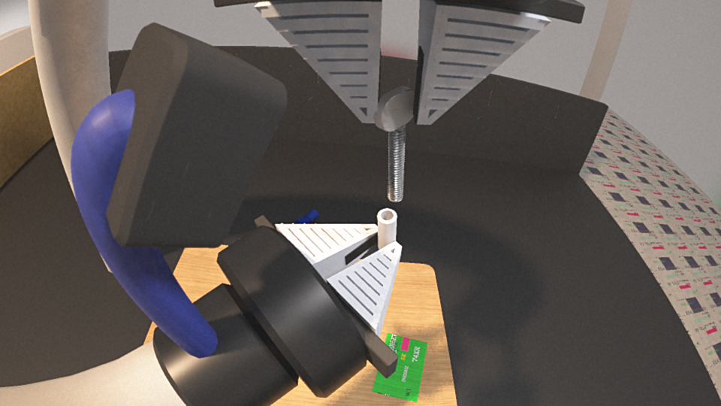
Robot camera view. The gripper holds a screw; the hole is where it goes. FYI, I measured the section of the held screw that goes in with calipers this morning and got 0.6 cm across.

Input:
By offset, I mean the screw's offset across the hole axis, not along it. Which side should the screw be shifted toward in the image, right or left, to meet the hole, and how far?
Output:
Left, 3.4 mm
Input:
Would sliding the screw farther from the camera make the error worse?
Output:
No
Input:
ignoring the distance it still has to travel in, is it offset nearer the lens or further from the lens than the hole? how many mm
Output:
nearer the lens, 10.4 mm
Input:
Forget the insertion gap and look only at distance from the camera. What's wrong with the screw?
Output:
Too close to the camera.
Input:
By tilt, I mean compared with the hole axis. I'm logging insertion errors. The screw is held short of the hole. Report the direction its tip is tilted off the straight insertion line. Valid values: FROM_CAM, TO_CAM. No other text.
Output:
TO_CAM
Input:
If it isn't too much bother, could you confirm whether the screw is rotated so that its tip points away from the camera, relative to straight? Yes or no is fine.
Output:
No
